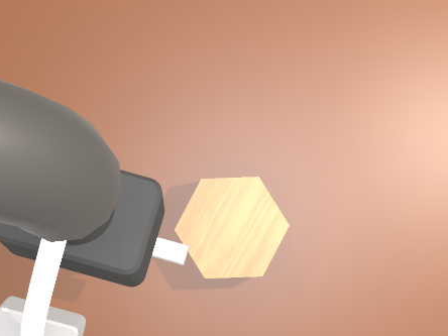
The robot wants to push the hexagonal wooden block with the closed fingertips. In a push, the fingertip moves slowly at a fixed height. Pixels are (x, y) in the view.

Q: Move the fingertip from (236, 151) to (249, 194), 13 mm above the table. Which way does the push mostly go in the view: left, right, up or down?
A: down

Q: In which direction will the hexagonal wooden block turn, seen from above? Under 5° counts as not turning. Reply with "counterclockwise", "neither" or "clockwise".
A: clockwise
